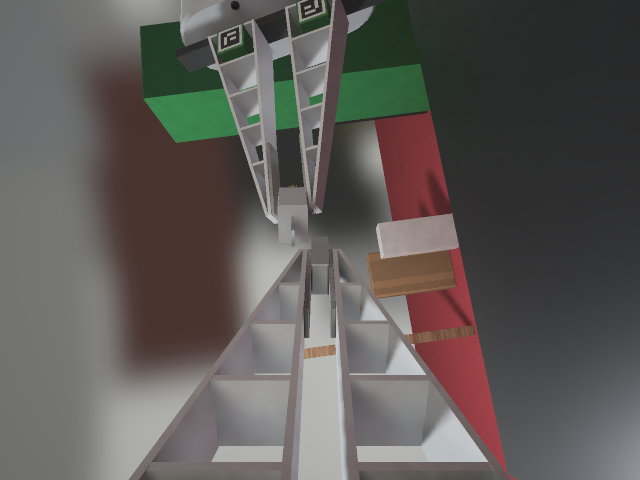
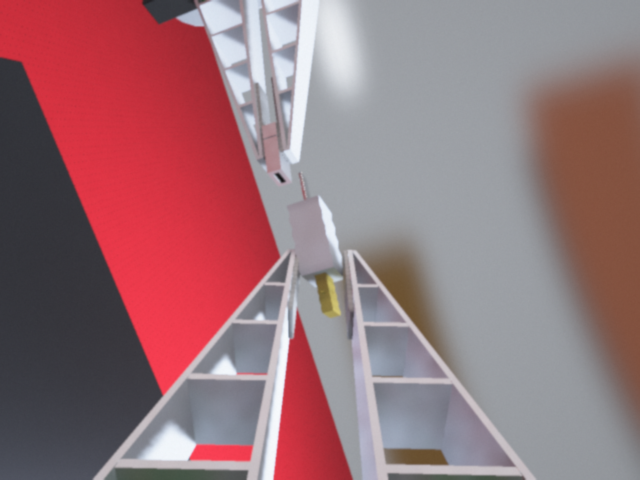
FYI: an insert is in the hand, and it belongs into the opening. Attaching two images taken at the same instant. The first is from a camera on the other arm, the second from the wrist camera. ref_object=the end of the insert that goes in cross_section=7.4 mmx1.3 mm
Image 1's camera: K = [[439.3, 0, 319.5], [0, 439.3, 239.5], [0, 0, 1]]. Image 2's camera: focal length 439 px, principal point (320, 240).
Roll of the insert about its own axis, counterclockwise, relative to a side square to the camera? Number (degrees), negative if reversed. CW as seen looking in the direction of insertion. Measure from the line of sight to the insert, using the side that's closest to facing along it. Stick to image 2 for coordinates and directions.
+13.2

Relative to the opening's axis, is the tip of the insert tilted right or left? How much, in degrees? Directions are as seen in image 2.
3.0 degrees left

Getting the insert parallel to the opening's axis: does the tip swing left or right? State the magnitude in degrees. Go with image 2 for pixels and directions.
3.0 degrees right

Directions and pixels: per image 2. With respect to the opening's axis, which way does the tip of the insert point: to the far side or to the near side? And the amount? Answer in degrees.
0.8 degrees to the far side

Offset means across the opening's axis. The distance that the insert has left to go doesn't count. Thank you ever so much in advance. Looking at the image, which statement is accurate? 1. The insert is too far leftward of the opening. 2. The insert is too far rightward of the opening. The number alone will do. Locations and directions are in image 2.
2

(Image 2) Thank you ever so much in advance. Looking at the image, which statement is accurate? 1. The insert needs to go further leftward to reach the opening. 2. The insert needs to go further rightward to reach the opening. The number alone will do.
1

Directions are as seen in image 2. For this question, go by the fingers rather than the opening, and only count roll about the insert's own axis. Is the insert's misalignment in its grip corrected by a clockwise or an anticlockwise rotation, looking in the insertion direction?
Clockwise

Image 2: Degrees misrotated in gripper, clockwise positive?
-17.7°

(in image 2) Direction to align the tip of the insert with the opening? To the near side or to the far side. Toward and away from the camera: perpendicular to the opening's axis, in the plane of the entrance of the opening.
far side

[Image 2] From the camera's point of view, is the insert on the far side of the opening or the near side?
The near side
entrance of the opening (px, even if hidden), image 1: (319, 250)
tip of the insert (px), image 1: (293, 238)
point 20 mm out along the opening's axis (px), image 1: (319, 231)
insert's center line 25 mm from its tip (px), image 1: (293, 216)
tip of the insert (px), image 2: (302, 176)
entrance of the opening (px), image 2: (279, 178)
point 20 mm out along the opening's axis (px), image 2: (285, 220)
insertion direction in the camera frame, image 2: [-0.14, -0.91, 0.39]
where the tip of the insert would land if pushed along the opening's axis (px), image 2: (301, 167)
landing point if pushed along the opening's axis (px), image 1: (292, 243)
